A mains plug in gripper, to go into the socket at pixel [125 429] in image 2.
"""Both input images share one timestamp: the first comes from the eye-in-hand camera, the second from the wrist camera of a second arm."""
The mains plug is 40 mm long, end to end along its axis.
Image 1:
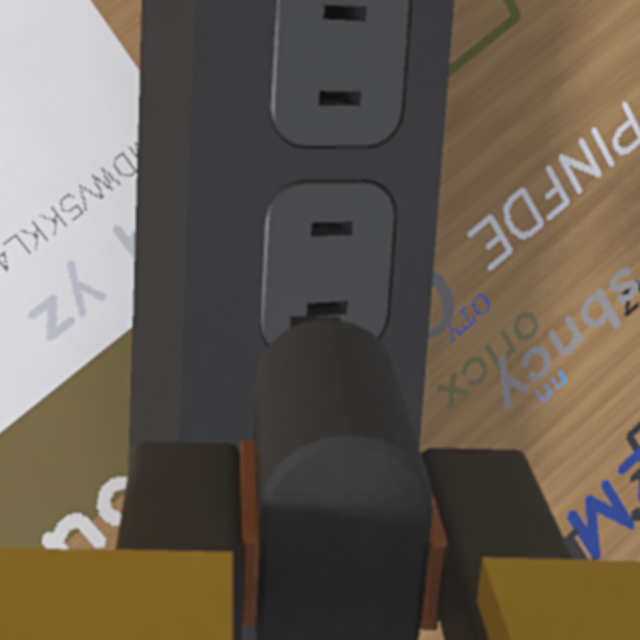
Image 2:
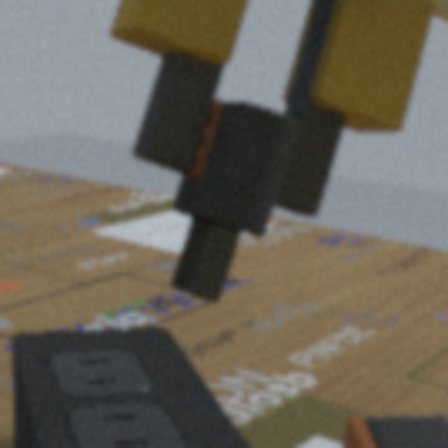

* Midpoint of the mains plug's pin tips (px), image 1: (311, 365)
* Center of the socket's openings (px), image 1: (329, 269)
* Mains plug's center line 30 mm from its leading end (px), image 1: (333, 512)
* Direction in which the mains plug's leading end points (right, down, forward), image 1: [0.00, -0.33, 0.94]
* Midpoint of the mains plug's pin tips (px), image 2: (193, 295)
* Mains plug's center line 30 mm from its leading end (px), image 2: (237, 157)
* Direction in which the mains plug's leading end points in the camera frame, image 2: [-0.31, 0.95, -0.02]
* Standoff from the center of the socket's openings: 26.9 mm
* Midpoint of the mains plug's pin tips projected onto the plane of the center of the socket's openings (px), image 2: (187, 414)
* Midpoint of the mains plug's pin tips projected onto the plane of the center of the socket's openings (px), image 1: (239, 308)
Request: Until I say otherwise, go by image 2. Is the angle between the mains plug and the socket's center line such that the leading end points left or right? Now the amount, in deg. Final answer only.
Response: Left, 16°
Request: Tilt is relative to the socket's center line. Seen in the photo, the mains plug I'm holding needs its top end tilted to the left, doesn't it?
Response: Yes
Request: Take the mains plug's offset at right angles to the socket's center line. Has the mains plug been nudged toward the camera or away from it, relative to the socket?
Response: Away from it
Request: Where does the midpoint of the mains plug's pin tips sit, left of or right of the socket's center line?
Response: Right
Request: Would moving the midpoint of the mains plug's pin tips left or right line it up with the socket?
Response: Left
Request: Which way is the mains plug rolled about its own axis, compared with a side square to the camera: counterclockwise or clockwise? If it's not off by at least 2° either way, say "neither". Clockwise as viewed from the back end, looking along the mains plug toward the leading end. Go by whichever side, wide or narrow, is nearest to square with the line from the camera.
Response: Counterclockwise
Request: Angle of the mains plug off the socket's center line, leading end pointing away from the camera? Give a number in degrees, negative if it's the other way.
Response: -15
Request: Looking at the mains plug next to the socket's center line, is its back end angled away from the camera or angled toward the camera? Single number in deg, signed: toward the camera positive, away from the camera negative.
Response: -15
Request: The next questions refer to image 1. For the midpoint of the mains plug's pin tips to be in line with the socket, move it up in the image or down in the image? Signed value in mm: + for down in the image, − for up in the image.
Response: -4.8
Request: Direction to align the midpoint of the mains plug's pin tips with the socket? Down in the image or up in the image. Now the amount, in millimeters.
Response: Up, 4.8 mm
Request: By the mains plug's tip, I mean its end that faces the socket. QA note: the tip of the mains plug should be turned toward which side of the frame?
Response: Left
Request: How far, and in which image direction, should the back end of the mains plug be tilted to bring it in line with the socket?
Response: 19° to the right
